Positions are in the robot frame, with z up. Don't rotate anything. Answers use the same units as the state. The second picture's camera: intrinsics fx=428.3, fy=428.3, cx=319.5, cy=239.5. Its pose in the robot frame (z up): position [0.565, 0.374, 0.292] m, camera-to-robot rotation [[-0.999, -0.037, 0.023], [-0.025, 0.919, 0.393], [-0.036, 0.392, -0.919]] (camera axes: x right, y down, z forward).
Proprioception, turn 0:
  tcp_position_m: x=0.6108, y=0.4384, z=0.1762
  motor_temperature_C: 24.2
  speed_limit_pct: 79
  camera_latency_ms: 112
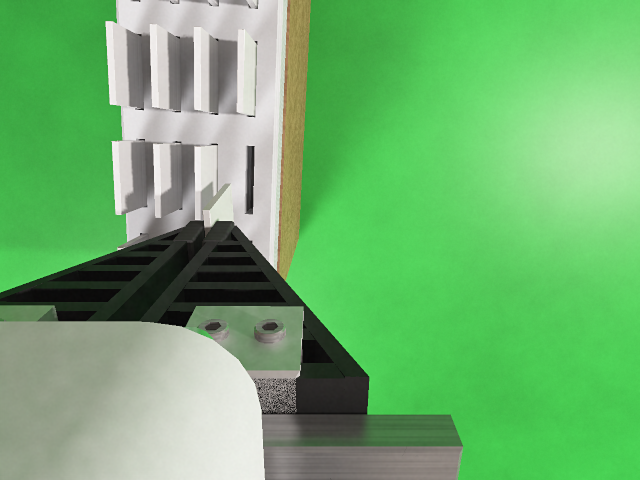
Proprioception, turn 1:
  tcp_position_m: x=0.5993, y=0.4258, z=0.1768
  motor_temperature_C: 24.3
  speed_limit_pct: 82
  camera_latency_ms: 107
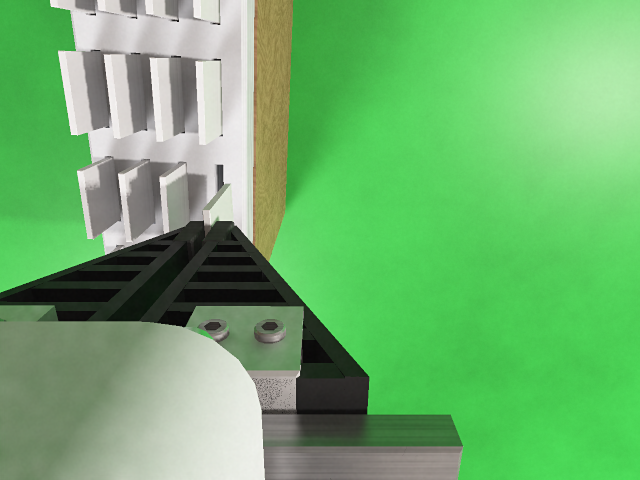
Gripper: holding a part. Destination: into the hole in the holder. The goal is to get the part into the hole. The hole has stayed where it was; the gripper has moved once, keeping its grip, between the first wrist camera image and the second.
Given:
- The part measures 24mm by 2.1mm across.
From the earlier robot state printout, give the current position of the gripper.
x=0.5993, y=0.4258, z=0.1768

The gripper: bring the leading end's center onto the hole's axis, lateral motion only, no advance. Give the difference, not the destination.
x=0.0062, y=-0.0035, z=0.0000

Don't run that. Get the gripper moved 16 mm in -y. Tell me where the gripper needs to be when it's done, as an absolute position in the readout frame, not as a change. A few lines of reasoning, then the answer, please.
Now at x=0.5993, y=0.4258, z=0.1768
Move by x=0.0000, y=-0.0160, z=0.0000
x: 0.5993 + 0.0000 = 0.5993
y: 0.4258 - 0.0160 = 0.4098
z: 0.1768 + 0.0000 = 0.1768
=> x=0.5993, y=0.4098, z=0.1768

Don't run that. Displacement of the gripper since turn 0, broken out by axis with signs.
x=-0.0115, y=-0.0126, z=0.0006
